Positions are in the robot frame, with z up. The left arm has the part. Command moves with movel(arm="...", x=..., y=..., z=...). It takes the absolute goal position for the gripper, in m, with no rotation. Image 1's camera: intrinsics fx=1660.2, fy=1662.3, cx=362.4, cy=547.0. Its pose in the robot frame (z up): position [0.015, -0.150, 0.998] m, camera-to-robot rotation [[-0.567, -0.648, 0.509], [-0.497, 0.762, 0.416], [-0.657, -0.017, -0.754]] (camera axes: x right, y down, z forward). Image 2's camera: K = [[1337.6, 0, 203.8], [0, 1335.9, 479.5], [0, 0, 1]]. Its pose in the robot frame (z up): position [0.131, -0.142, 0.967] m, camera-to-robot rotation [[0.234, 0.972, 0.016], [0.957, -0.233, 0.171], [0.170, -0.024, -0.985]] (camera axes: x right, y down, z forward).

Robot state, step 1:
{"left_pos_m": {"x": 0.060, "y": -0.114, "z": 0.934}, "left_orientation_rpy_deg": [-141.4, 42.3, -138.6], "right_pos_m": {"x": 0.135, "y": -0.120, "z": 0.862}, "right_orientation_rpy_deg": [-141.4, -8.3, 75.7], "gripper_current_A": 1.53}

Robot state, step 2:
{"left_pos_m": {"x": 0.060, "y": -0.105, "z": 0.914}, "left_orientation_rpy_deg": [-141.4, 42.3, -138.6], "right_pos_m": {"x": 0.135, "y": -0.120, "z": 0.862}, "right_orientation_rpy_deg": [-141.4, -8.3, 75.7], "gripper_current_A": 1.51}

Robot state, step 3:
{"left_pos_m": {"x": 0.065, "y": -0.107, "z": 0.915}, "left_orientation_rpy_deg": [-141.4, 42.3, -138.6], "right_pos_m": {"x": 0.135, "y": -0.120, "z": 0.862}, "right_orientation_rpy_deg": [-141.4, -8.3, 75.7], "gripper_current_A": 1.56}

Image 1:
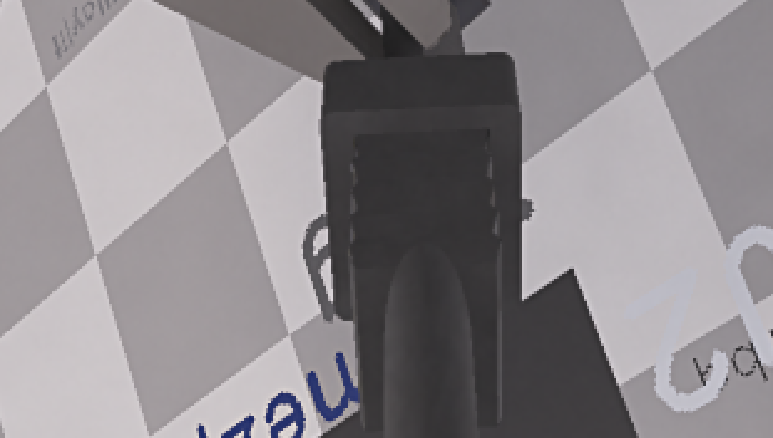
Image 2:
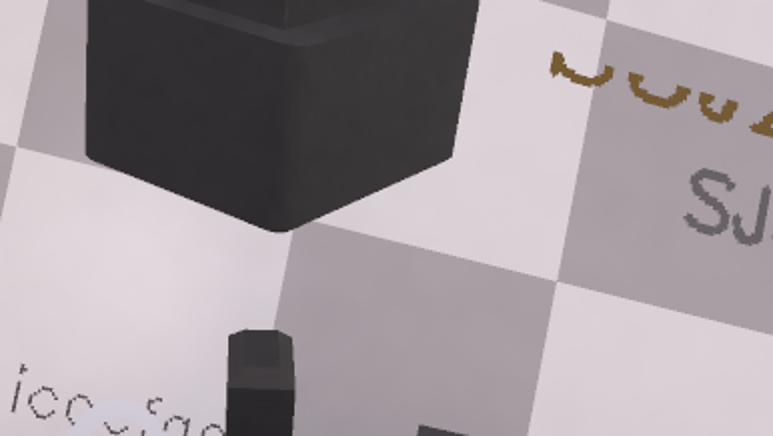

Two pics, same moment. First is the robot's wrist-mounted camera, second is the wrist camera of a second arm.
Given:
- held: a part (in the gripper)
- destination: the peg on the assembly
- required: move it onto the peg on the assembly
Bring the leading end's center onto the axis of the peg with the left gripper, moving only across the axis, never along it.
movel(arm="left", x=0.064, y=-0.106, z=0.913)
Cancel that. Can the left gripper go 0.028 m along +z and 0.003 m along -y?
movel(arm="left", x=0.065, y=-0.110, z=0.943)
